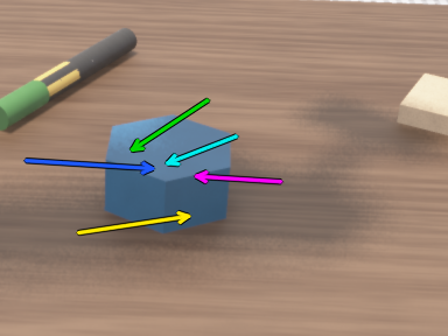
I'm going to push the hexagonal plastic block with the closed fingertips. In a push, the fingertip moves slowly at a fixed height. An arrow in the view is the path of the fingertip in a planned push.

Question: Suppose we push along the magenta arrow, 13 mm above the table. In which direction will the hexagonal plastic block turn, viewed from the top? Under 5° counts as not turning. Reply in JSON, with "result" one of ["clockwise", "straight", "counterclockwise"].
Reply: {"result": "straight"}
